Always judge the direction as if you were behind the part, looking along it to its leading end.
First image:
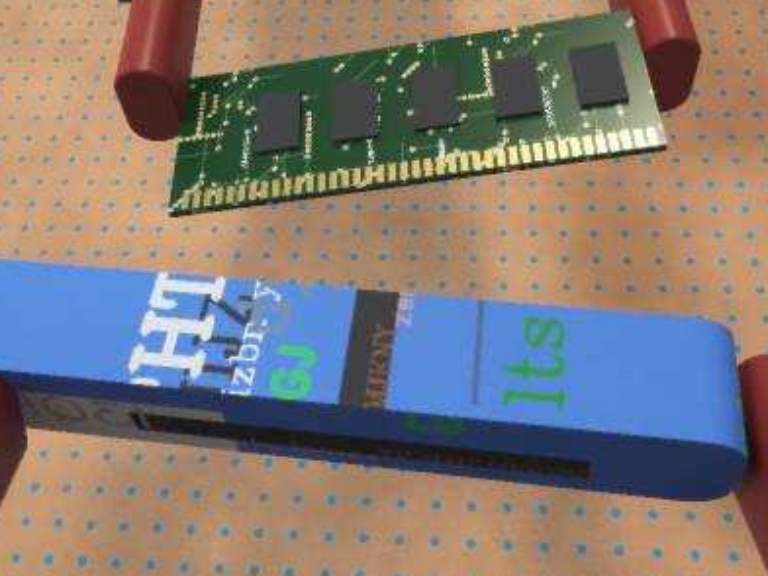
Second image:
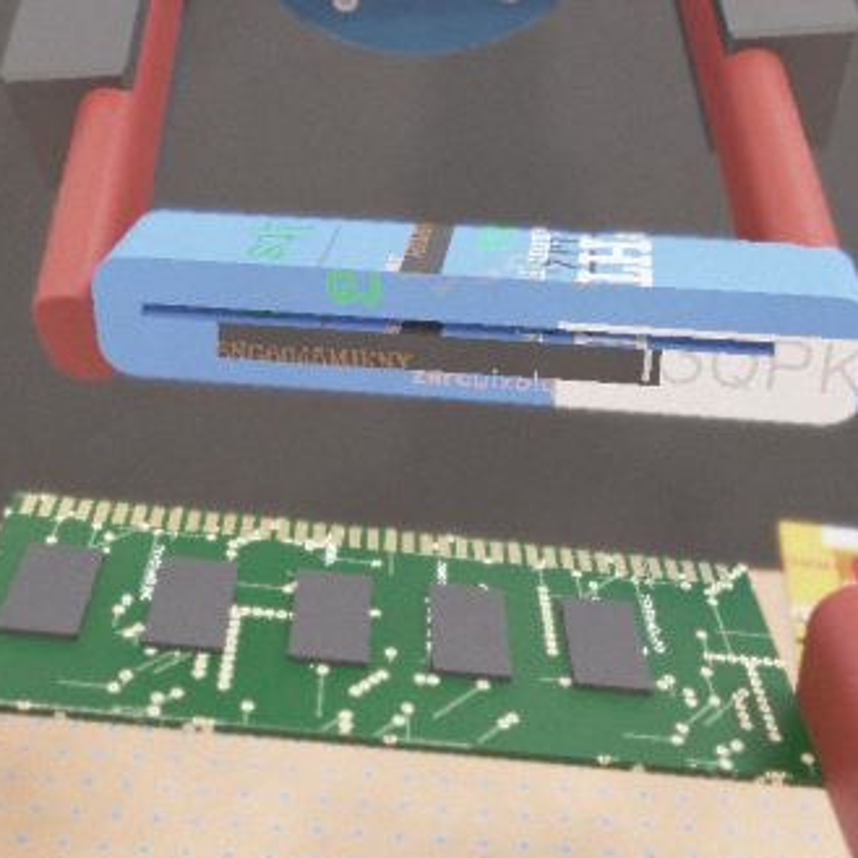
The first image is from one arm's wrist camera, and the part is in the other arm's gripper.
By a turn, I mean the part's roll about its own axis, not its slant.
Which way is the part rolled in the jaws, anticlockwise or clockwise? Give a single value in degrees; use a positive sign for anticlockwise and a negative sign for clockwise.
-8
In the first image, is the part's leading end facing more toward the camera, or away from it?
toward
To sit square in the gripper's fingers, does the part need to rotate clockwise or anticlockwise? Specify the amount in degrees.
8° anticlockwise
